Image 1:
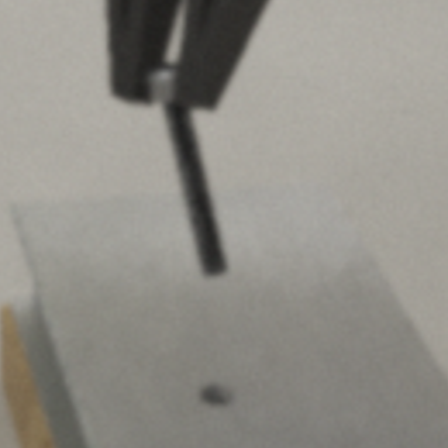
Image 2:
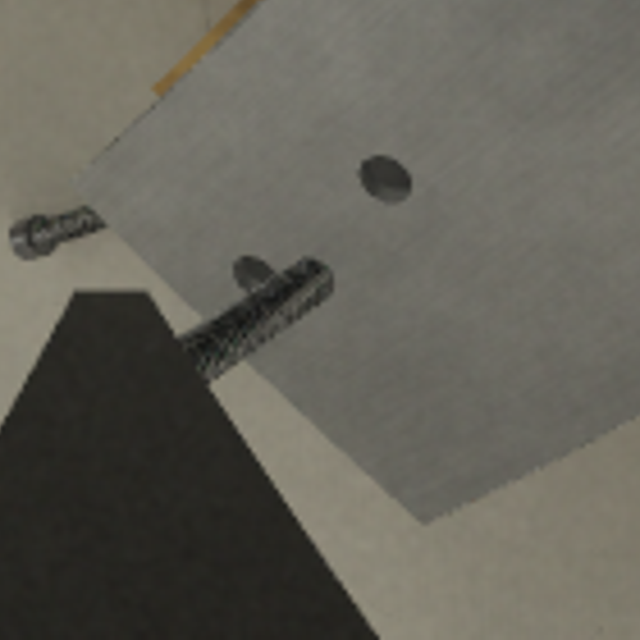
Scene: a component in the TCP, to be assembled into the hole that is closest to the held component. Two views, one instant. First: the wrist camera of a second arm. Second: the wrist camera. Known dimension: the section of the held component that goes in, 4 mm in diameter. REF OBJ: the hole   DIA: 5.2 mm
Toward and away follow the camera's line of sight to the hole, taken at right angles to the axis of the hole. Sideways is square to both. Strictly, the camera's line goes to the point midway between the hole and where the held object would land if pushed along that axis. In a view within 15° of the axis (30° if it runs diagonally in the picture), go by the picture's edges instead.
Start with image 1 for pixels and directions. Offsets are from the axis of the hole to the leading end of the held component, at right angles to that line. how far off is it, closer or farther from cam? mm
farther, 3 mm
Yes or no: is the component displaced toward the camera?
No
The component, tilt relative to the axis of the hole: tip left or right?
right
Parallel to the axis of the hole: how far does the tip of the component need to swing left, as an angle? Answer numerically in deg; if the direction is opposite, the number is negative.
16
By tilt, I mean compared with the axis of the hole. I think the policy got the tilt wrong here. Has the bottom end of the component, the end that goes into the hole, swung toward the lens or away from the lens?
toward
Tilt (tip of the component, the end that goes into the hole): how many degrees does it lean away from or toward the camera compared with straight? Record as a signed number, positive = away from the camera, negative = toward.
-10°
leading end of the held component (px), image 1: (215, 272)
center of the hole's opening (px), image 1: (216, 394)
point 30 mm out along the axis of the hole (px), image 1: (229, 205)
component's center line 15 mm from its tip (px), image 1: (191, 170)
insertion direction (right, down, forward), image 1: [-0.01, 0.85, 0.52]
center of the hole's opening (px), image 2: (385, 179)
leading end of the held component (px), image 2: (313, 279)
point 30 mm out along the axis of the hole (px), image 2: (219, 391)
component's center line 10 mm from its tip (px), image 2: (253, 320)
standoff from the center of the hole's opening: 18 mm
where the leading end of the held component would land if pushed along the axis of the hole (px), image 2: (404, 159)
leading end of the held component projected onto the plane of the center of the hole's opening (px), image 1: (208, 382)
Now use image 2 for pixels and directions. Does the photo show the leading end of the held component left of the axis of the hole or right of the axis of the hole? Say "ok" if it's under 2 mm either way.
ok
